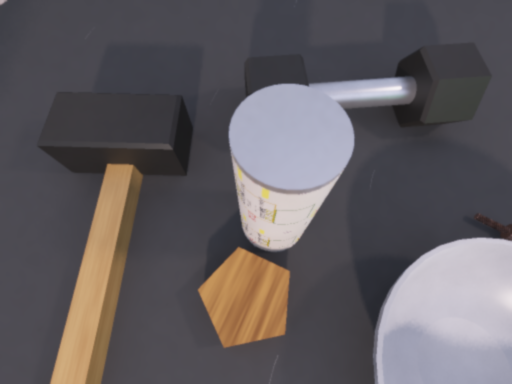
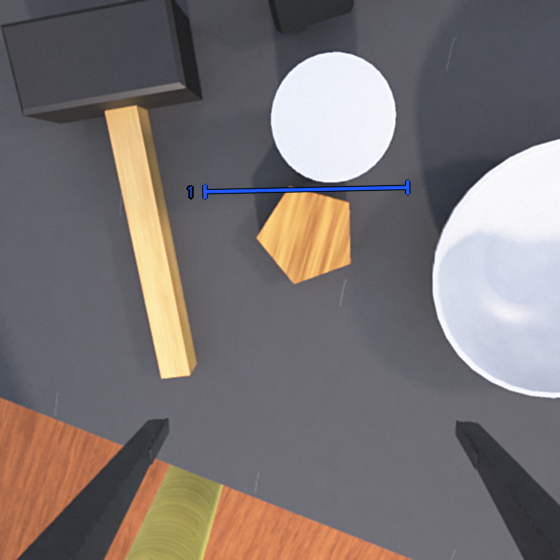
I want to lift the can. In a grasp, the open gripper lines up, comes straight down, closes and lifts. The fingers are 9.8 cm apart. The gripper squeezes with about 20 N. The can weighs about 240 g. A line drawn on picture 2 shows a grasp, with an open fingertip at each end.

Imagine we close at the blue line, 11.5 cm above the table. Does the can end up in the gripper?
No.
